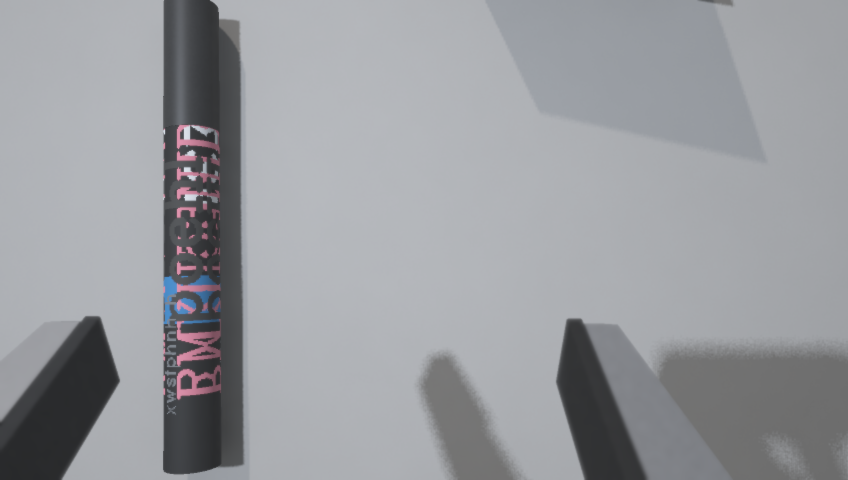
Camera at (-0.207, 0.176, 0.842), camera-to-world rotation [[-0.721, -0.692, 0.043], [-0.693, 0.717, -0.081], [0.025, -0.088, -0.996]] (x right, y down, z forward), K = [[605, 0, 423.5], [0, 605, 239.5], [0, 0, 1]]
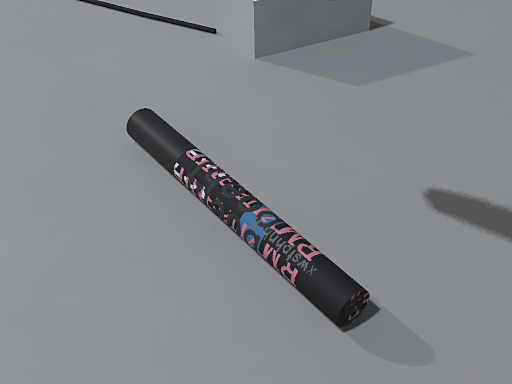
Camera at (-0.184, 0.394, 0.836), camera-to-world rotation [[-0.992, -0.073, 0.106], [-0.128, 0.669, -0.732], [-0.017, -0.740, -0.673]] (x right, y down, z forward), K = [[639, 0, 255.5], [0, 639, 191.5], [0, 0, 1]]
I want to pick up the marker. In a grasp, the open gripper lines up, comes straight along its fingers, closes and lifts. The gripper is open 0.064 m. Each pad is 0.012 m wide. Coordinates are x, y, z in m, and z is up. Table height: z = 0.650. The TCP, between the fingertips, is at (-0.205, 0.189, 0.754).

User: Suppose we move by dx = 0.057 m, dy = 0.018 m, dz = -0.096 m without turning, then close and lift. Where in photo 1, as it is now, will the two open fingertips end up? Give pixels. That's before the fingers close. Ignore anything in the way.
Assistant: (91, 232) and (304, 234)

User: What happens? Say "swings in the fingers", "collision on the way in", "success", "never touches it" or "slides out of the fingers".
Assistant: success
